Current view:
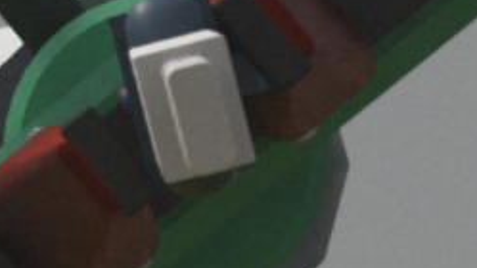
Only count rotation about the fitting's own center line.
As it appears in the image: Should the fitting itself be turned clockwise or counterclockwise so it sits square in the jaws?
Counterclockwise
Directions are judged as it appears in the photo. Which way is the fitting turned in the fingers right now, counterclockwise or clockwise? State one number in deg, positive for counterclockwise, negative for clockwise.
-25
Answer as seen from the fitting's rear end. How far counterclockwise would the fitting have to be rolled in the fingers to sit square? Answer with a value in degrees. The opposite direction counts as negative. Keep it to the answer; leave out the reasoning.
-25
